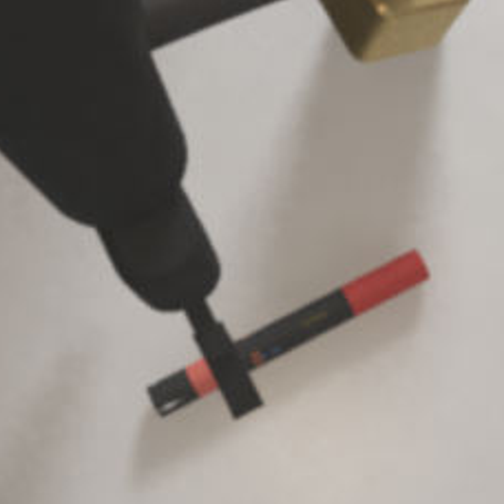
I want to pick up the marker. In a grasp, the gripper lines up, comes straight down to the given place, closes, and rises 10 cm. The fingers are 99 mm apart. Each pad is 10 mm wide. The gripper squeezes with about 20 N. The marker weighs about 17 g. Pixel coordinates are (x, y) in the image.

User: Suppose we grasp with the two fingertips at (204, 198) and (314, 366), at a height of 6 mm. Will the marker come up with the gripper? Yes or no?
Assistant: Yes
